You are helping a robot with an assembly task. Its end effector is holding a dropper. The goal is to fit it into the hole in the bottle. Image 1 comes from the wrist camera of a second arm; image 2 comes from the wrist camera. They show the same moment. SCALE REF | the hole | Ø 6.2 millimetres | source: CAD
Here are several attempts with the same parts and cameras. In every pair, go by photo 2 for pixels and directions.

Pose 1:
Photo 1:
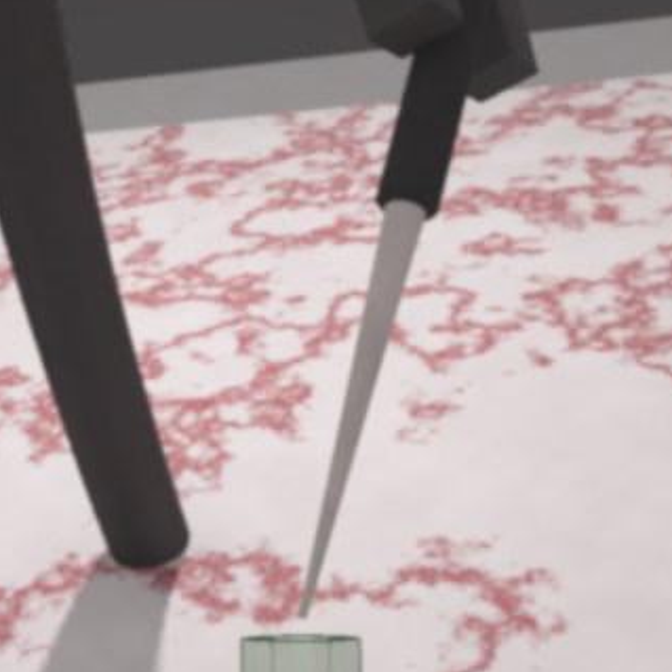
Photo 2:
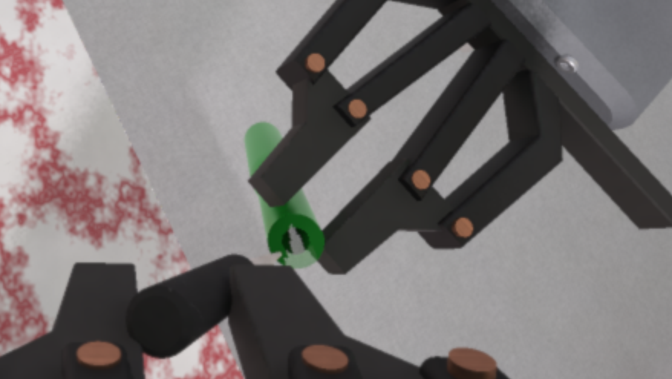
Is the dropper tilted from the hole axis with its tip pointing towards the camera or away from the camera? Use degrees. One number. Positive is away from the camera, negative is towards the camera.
+14

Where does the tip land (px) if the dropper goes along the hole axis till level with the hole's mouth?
(278, 251)

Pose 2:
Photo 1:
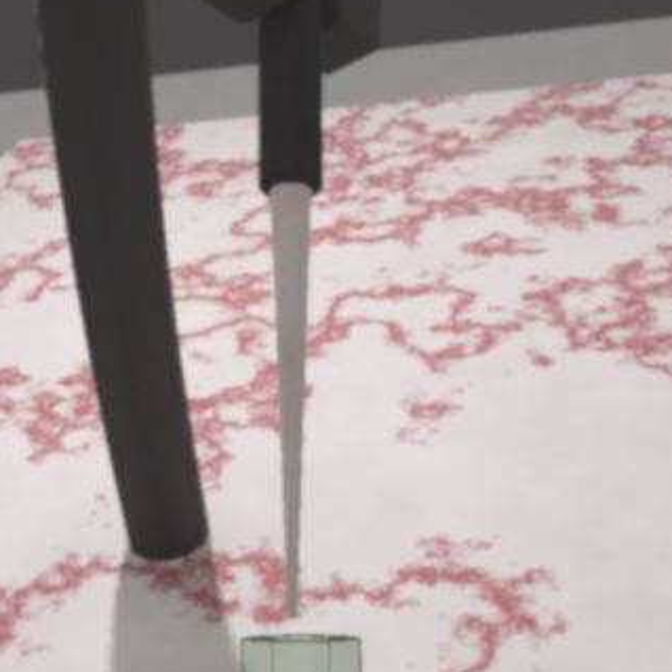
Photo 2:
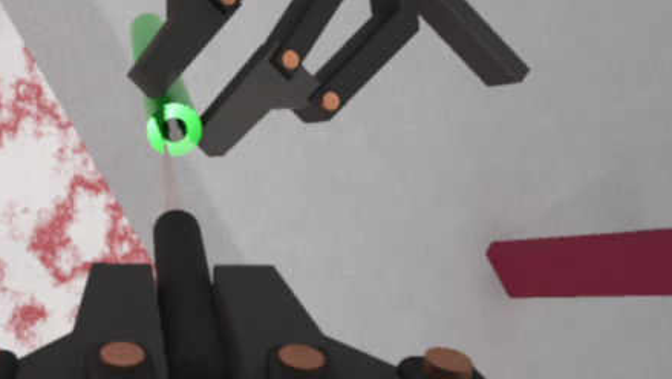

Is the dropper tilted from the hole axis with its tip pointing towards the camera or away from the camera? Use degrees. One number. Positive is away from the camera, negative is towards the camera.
0

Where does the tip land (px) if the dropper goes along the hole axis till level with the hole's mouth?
(164, 142)

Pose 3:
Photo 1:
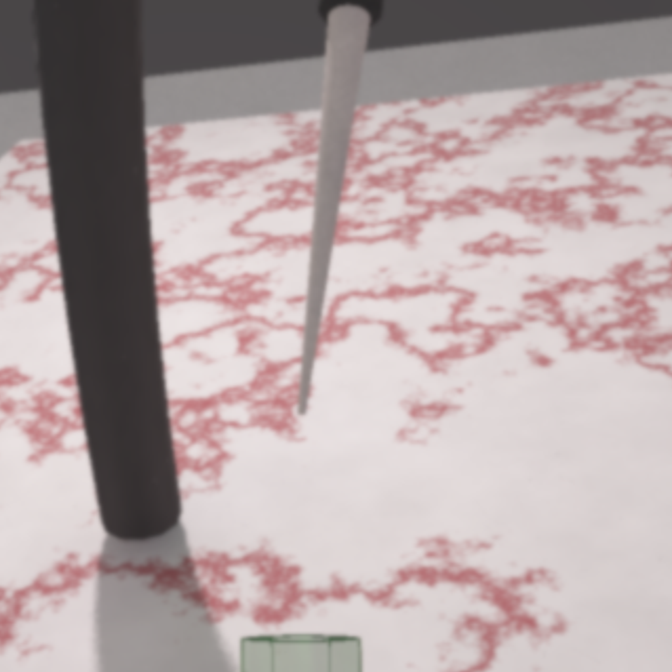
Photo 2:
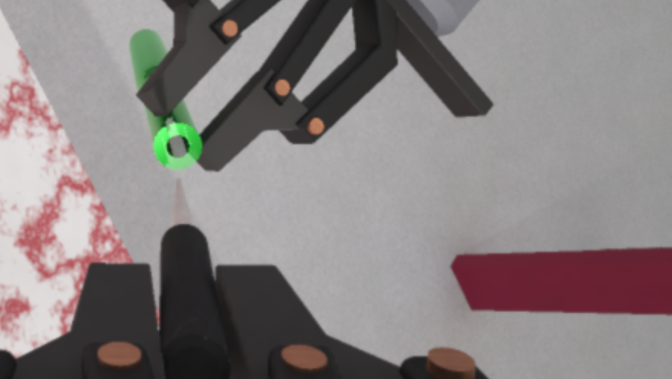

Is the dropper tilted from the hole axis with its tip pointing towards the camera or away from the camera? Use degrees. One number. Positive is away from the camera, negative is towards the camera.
+8

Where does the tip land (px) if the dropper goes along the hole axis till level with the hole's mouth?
(170, 149)
